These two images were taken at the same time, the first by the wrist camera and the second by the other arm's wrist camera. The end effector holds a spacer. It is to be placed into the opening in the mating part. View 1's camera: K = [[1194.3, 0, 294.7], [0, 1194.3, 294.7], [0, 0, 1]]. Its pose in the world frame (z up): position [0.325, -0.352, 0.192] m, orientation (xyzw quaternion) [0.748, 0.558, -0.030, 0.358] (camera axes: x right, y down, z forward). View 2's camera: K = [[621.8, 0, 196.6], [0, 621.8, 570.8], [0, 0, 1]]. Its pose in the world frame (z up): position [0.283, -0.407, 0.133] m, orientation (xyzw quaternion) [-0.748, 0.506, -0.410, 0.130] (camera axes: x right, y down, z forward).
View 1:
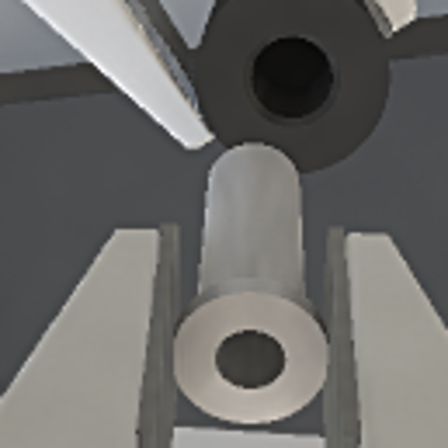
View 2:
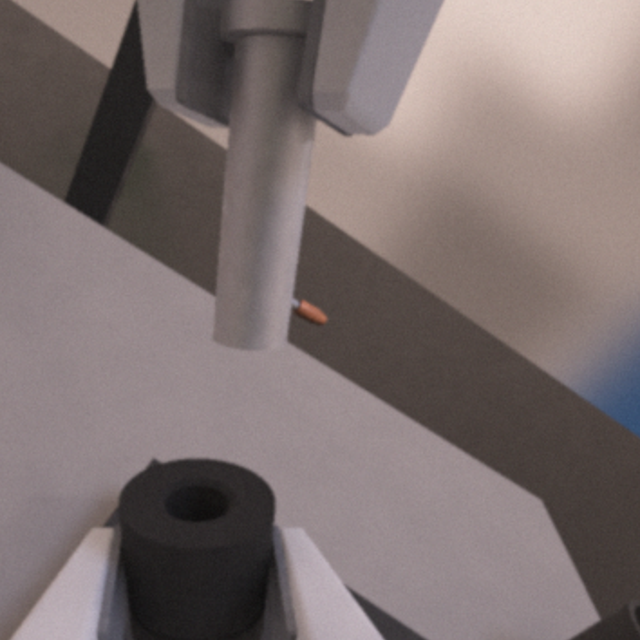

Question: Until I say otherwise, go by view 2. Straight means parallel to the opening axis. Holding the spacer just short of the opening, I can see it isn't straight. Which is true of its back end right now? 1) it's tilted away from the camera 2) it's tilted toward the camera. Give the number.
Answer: 1
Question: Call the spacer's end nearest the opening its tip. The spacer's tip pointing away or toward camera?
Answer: toward
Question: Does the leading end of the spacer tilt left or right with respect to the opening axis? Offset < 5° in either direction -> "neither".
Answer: neither
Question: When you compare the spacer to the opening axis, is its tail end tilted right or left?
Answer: Right
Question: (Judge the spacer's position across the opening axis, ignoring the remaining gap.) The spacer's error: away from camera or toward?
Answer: Away from the camera.
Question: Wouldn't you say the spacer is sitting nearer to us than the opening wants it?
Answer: No
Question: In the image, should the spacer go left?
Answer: Yes
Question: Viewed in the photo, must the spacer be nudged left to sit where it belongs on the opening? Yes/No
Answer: Yes
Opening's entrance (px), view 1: (291,79)
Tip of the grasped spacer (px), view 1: (253,185)
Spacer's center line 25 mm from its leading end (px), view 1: (250,335)
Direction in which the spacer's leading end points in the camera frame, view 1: [-0.02, -0.52, 0.86]
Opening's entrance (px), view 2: (197,499)
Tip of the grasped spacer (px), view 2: (249,341)
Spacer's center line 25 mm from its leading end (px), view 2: (279,58)
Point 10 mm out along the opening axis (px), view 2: (197,430)
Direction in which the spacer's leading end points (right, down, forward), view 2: [-0.07, 0.83, 0.55]
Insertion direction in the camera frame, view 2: [0.00, 0.75, 0.66]
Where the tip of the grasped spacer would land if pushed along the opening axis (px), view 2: (241,486)
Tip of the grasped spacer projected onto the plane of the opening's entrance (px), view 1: (258,131)
